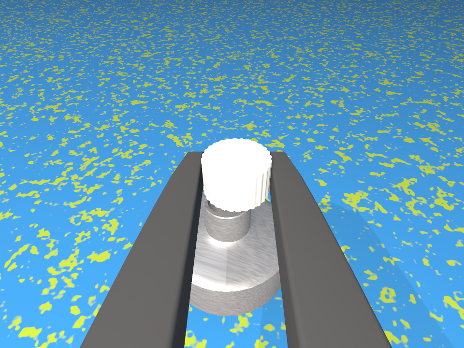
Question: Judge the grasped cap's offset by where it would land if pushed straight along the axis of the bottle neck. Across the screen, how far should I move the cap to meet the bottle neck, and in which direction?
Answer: 5 mm to the left

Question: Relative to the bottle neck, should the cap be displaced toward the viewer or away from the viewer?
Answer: Away from the viewer
